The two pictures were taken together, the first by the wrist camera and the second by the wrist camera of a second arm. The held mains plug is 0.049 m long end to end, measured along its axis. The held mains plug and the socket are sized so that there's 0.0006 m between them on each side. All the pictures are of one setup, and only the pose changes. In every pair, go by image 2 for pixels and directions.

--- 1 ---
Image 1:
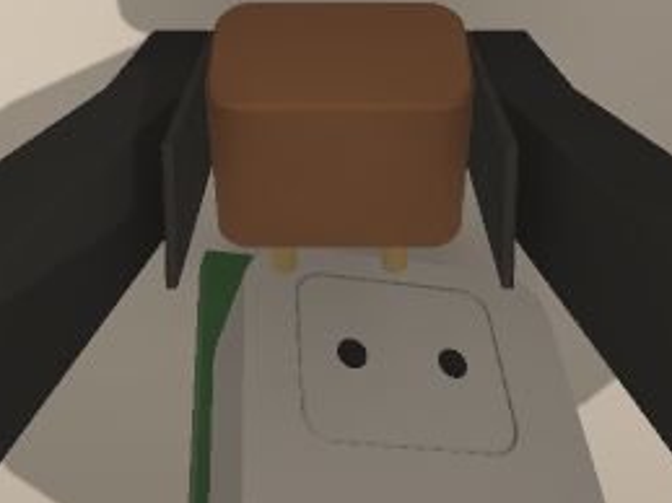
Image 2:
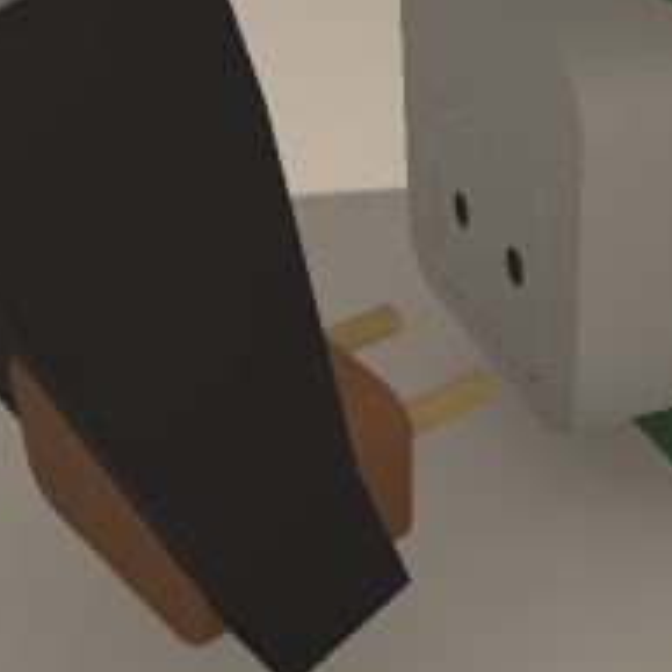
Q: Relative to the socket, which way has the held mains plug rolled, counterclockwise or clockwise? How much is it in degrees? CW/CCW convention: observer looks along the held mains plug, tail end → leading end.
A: clockwise, 5°
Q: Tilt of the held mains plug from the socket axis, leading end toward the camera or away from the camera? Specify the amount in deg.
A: away, 14°
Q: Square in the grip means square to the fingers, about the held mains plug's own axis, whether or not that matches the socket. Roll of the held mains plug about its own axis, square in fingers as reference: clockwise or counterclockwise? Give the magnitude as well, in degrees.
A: 0°
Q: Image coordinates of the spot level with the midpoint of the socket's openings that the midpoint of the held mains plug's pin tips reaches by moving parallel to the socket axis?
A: (531, 329)

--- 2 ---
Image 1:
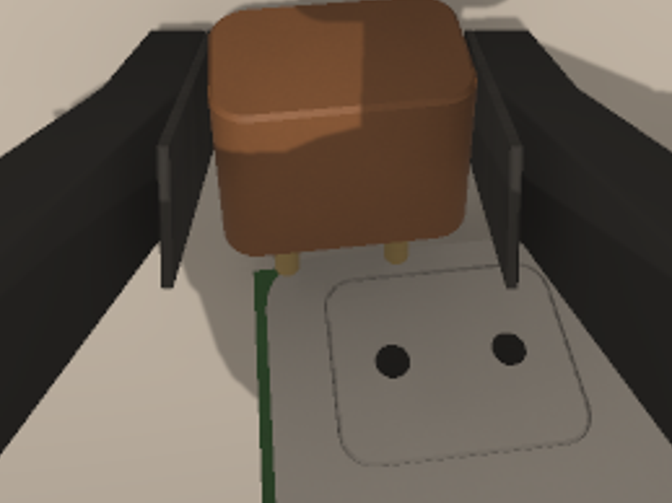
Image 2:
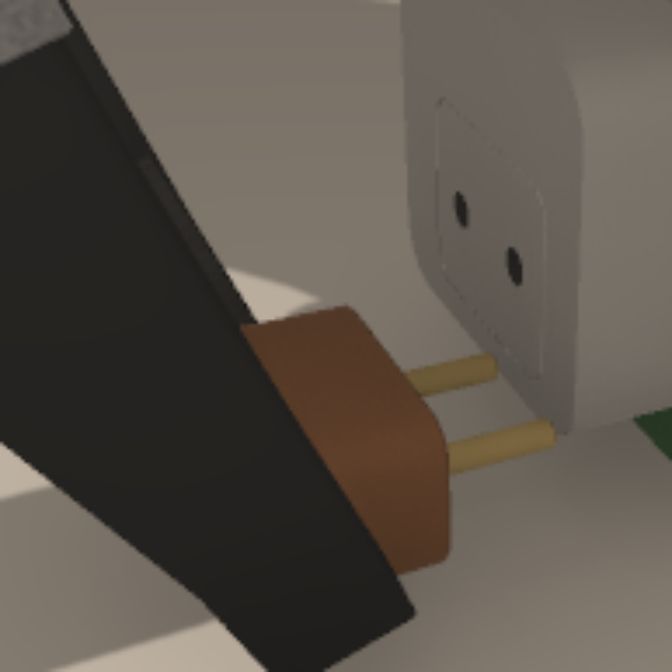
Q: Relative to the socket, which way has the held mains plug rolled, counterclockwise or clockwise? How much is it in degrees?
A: 0°
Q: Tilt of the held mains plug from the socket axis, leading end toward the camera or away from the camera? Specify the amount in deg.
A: away, 1°
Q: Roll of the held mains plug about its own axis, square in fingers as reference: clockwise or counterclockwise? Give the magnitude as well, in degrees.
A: counterclockwise, 6°
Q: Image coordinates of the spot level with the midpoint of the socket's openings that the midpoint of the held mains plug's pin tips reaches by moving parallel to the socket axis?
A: (531, 395)

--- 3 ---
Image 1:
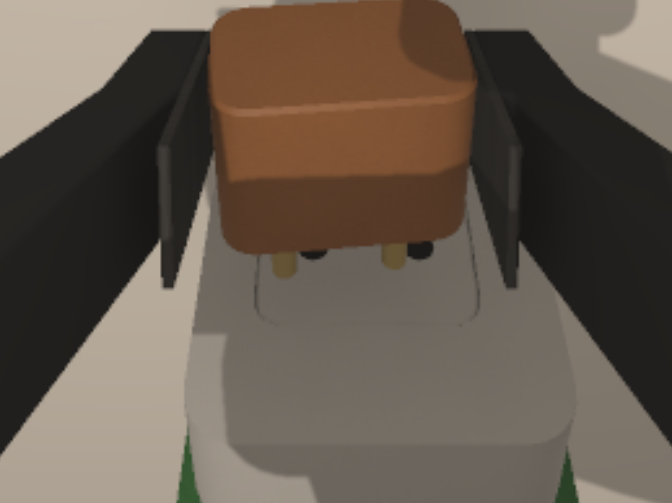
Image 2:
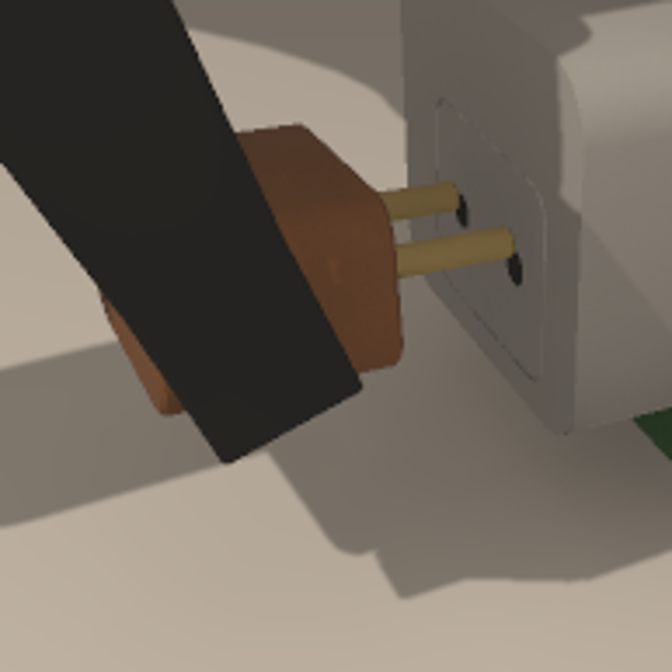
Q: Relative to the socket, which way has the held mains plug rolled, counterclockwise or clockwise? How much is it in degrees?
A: counterclockwise, 5°
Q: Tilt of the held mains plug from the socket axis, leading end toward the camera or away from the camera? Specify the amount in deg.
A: 0°
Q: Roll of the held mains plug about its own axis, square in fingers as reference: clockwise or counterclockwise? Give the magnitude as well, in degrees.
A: counterclockwise, 5°
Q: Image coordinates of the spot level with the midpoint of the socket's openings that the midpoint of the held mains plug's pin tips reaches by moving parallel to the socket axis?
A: (500, 213)

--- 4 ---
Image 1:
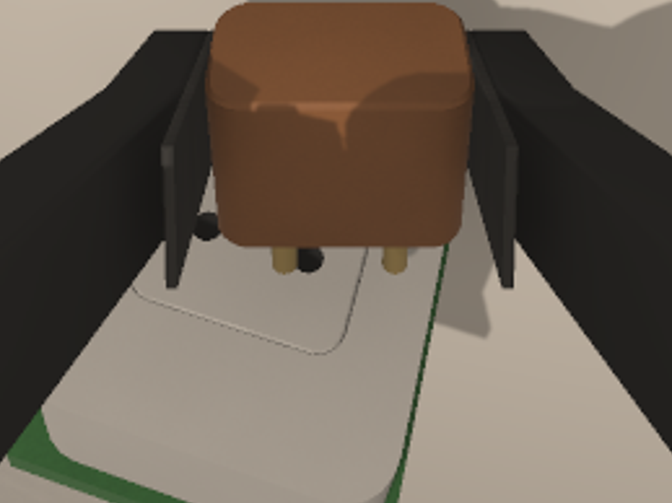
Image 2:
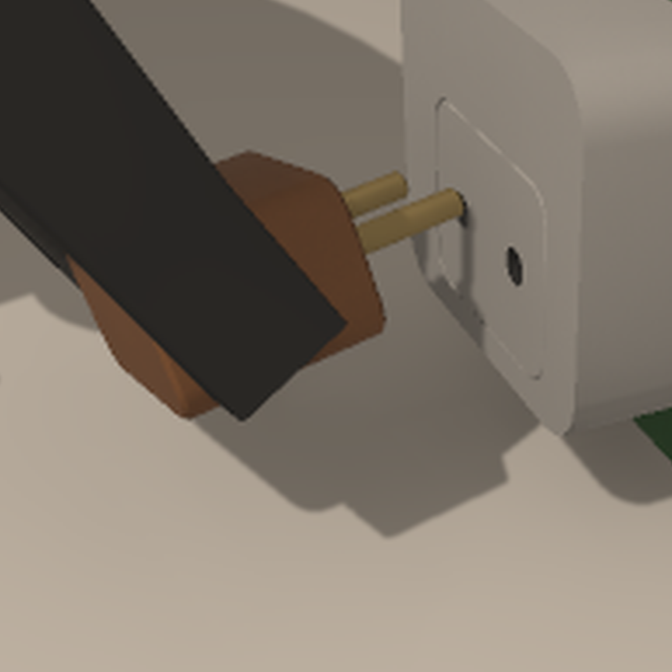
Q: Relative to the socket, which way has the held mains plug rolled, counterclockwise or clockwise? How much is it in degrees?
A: counterclockwise, 15°
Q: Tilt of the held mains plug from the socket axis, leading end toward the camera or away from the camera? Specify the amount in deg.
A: away, 2°
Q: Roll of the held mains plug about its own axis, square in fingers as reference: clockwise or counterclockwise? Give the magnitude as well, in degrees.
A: 0°
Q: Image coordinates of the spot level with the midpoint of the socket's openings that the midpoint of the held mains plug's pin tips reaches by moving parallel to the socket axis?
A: (446, 188)

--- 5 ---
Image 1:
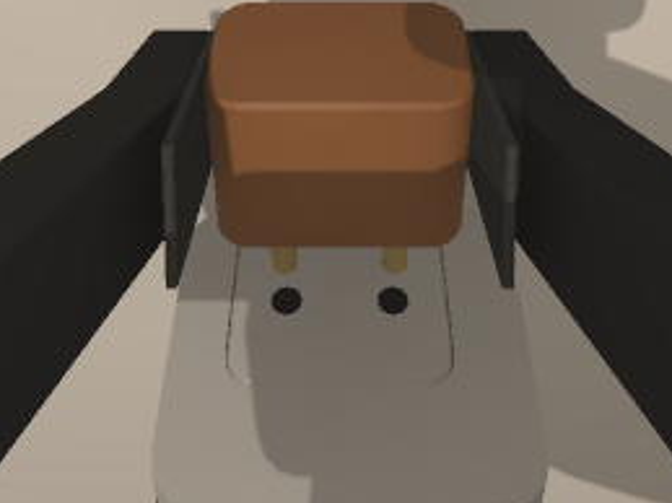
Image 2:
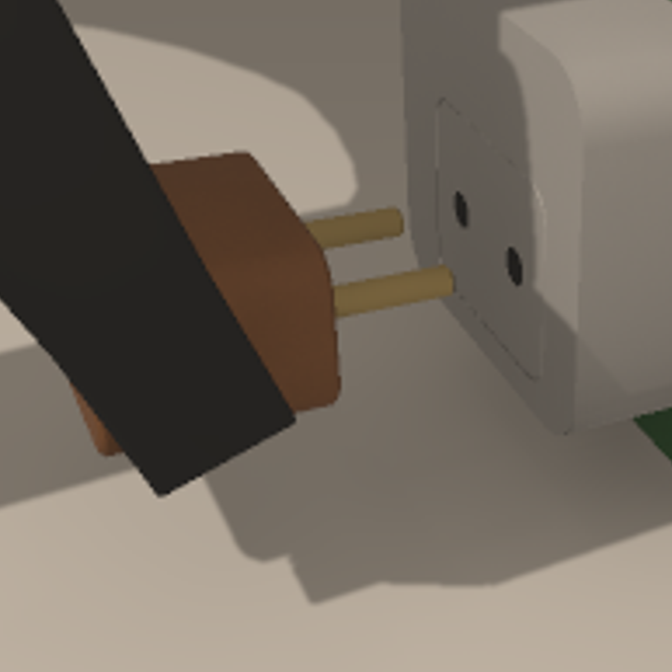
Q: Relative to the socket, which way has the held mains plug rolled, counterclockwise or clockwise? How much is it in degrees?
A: 0°
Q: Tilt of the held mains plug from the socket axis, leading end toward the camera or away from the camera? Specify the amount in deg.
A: 0°
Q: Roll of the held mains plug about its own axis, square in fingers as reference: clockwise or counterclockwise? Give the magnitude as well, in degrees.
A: 0°
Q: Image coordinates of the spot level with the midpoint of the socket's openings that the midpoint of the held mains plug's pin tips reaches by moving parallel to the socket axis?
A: (487, 237)
